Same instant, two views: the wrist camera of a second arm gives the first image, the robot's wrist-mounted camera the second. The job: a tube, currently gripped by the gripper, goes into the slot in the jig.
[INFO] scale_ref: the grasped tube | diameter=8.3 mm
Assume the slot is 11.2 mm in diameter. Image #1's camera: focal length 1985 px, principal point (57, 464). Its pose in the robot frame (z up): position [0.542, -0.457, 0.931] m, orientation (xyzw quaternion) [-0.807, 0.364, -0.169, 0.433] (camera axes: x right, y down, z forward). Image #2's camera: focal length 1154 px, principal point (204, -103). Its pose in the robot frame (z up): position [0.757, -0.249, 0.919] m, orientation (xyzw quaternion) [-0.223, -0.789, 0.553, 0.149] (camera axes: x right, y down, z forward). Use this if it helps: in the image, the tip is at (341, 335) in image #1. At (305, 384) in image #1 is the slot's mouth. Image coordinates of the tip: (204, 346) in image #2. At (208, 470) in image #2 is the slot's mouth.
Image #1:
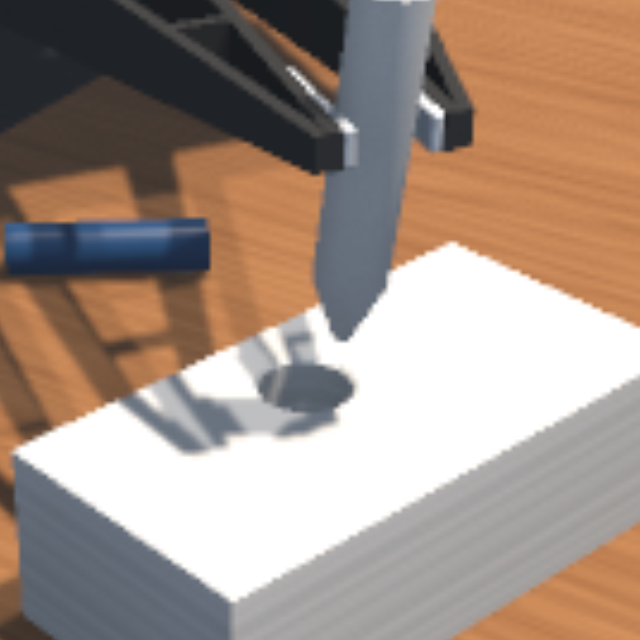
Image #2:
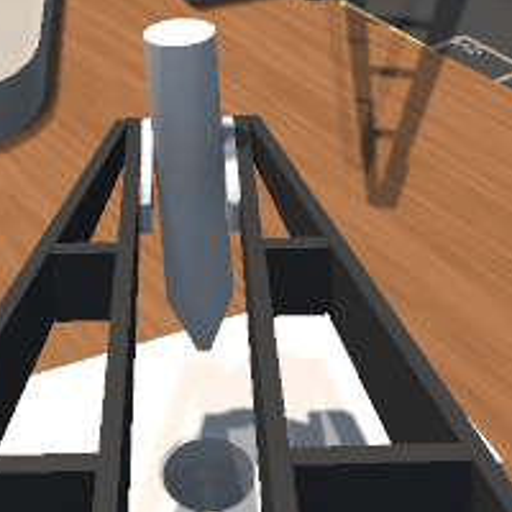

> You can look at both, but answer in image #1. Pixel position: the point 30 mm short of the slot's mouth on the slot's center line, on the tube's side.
(313, 152)
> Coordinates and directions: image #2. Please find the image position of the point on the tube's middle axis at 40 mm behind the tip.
(180, 48)
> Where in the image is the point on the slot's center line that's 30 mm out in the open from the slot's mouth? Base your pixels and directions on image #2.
(206, 265)
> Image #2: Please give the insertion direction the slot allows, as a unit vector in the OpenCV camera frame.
[0.01, 0.94, 0.34]
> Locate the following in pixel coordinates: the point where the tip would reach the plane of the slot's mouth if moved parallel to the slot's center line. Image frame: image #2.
(205, 417)
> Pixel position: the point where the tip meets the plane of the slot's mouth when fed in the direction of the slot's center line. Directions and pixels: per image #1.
(337, 420)
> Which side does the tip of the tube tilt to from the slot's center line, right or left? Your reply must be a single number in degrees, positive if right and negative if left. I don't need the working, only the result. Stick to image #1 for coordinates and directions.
-5.0
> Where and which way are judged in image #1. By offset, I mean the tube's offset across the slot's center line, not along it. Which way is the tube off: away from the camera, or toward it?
toward
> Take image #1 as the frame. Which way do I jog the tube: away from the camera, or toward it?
away
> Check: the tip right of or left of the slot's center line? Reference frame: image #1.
Right
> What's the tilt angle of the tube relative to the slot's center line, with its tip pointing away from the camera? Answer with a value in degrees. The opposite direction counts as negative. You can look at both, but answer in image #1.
3.1
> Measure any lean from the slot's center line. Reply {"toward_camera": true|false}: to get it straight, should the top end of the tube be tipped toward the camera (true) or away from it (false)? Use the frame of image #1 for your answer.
{"toward_camera": false}
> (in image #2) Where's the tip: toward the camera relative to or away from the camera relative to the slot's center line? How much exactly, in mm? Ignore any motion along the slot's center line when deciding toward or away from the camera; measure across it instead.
Away, 8.4 mm
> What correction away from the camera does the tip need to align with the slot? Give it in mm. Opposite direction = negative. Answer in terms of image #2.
-8.4
